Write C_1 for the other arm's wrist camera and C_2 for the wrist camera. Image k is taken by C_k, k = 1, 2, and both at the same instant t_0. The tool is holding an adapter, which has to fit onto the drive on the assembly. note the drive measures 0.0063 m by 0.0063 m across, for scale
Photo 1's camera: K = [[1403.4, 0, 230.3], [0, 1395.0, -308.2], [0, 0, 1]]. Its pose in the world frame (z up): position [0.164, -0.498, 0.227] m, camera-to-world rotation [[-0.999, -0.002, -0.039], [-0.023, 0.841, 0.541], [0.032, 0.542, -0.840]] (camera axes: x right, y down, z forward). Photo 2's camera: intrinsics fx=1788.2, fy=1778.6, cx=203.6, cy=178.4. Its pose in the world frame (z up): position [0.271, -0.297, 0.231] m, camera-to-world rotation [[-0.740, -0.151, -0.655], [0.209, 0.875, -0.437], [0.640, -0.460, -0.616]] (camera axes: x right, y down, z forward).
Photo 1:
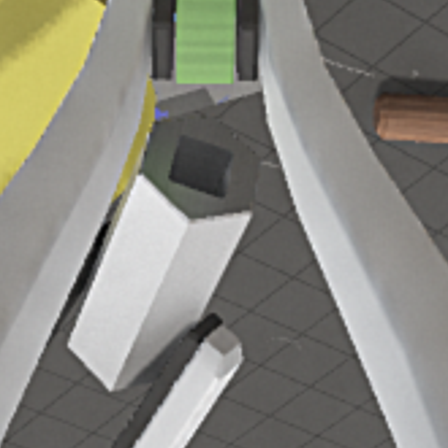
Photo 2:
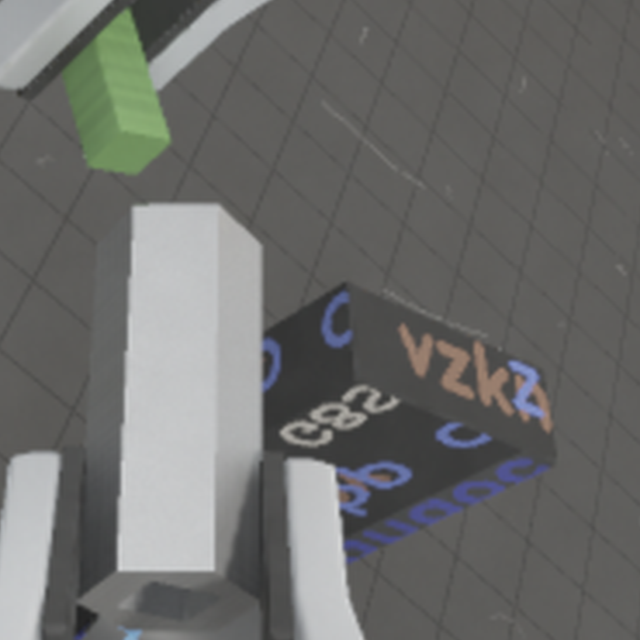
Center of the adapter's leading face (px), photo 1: (201, 166)
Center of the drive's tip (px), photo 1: (205, 63)
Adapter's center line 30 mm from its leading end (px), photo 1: (136, 310)
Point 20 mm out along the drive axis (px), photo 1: (203, 192)
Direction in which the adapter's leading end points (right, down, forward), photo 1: [0.28, -0.79, -0.54]
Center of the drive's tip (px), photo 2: (129, 153)
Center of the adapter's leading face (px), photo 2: (179, 242)
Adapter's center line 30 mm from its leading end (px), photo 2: (170, 538)
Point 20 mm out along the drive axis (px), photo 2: (182, 328)
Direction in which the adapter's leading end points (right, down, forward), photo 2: [0.02, -0.82, 0.57]
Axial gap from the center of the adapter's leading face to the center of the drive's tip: 12.4 mm
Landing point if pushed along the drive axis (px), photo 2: (146, 135)
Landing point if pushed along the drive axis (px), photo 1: (203, 83)

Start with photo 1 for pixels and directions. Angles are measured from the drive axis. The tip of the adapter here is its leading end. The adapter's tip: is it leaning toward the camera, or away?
toward

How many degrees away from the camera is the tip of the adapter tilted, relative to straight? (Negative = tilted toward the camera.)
-7°

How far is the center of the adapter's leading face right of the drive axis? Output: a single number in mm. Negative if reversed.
-0.2

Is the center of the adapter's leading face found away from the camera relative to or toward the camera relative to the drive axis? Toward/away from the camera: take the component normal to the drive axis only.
Toward

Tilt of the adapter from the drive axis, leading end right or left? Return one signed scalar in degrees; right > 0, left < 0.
15

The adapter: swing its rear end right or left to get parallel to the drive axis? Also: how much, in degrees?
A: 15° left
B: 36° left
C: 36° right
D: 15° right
D

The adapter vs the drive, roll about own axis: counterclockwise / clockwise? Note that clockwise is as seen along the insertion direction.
Counterclockwise

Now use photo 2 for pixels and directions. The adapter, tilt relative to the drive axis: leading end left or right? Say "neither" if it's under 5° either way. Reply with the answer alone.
Right
